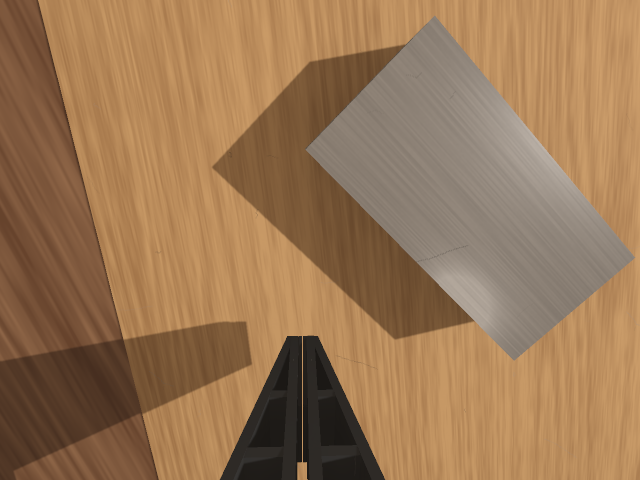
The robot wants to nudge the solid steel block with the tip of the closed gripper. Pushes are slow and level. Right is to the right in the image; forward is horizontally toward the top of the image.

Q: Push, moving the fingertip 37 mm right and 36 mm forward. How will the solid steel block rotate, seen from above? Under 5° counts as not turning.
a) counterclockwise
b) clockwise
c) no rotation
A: c

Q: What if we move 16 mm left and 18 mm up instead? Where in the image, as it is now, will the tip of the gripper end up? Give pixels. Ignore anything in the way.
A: [231, 402]

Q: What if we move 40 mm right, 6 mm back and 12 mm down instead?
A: [431, 356]

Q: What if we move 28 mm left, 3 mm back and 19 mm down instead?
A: [214, 339]

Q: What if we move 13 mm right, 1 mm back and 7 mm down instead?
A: [345, 350]
